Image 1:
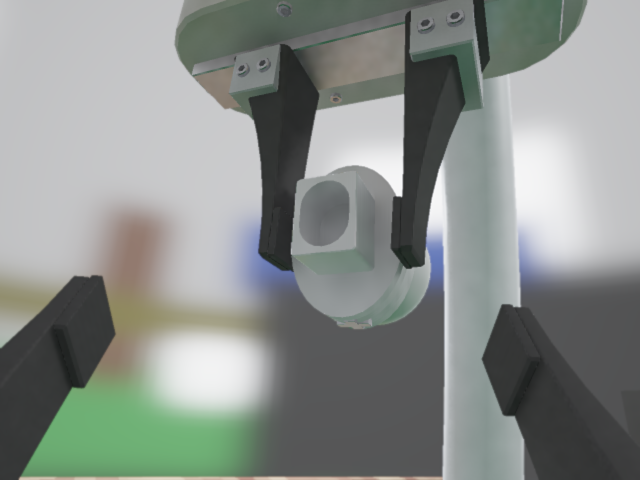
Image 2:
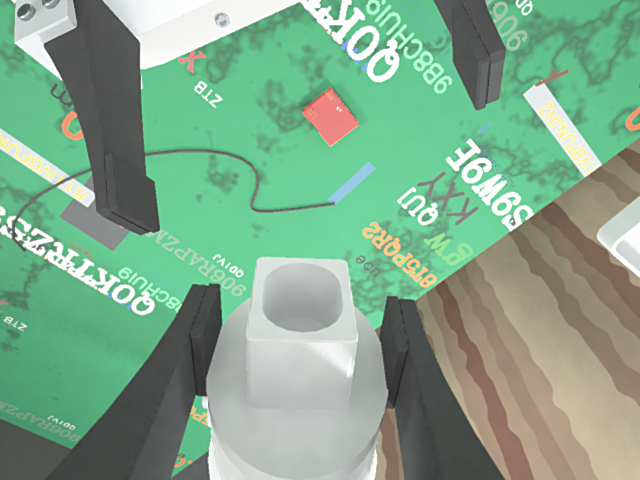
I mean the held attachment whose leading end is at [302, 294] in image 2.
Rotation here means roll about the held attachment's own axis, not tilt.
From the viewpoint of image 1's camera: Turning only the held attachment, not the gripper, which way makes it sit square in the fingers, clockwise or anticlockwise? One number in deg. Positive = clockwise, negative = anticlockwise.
3.2

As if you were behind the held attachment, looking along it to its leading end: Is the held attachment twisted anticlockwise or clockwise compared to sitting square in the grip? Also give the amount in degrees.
3.2° clockwise

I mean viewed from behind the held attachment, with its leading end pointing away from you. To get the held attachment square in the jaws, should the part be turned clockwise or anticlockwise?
Anticlockwise

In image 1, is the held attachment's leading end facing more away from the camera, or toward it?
Toward
